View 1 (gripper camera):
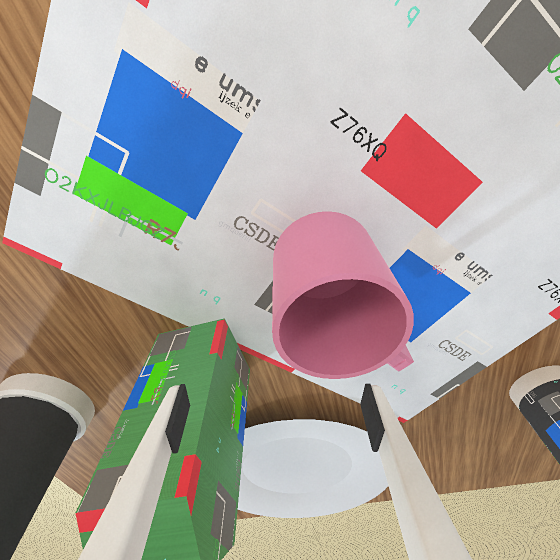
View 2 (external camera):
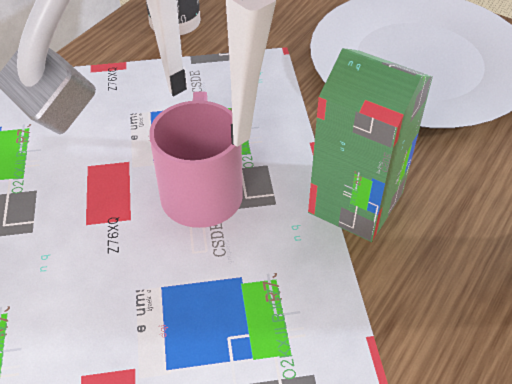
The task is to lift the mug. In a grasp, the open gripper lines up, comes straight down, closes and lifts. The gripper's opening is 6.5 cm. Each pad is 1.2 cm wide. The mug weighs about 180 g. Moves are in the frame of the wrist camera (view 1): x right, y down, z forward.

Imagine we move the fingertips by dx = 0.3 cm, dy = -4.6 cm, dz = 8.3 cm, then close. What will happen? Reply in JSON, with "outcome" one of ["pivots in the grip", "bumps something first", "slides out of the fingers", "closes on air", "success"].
{"outcome": "success"}

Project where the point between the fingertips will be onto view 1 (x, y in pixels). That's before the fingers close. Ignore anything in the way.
(282, 274)

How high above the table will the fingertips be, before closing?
3.0 cm

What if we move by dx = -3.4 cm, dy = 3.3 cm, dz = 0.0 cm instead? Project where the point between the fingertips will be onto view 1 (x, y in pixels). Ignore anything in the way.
(185, 482)

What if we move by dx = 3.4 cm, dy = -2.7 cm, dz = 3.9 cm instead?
(344, 311)

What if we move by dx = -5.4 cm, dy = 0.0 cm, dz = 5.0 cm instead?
(176, 359)

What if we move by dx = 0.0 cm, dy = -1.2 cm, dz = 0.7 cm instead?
(275, 356)
